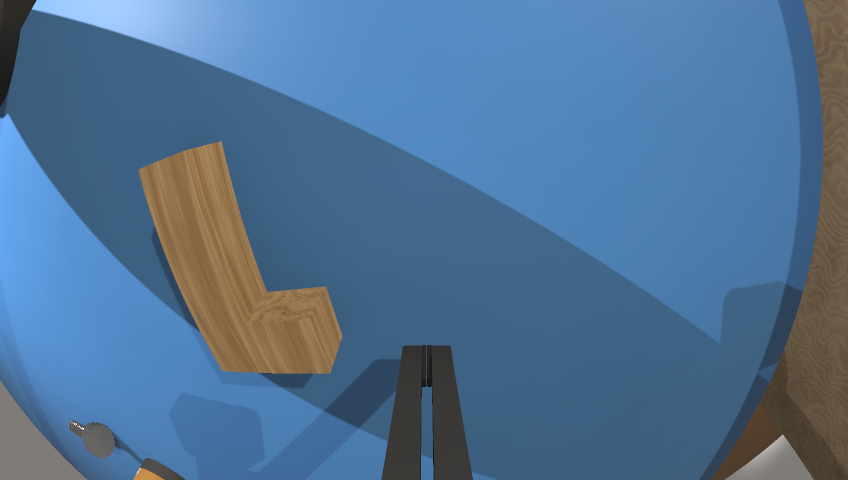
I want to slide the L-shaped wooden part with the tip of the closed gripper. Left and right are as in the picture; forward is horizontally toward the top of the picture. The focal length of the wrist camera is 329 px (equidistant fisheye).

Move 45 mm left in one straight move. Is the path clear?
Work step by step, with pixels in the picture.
Path of the gripper's tip: (426, 349) to (302, 343)
Height above the table: 10 mm to 10 mm
After 25 mm, a finger hits the L-shaped wooden part at (329, 372).
Answer: No.

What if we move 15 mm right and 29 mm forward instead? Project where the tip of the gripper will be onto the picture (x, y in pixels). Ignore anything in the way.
(475, 277)

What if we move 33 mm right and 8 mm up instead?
(524, 360)

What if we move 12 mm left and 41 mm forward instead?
(387, 242)
